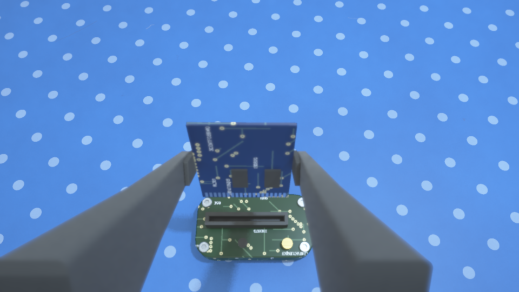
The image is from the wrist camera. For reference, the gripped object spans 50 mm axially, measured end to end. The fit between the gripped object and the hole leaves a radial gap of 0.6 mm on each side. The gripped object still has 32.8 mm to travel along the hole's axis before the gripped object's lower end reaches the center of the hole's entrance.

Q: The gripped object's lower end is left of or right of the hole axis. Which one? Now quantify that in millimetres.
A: 1.2 mm right

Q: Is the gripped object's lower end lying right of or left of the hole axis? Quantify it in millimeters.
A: 1.2 mm right

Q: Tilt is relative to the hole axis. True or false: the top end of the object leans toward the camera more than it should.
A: False

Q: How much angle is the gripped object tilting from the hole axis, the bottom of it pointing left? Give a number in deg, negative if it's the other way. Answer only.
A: 2.6

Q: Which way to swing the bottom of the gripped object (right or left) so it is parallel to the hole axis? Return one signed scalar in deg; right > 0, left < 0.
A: 2.6

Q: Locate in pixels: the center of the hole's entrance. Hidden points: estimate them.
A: (246, 218)

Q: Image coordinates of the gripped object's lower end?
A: (245, 195)

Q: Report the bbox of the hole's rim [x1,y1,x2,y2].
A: [208, 215, 284, 220]

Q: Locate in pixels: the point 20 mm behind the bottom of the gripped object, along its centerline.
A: (244, 171)

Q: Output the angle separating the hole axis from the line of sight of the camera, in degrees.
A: 15.3

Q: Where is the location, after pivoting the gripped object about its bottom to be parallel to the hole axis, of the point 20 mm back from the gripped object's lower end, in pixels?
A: (243, 180)

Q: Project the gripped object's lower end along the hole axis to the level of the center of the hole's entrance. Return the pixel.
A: (248, 214)
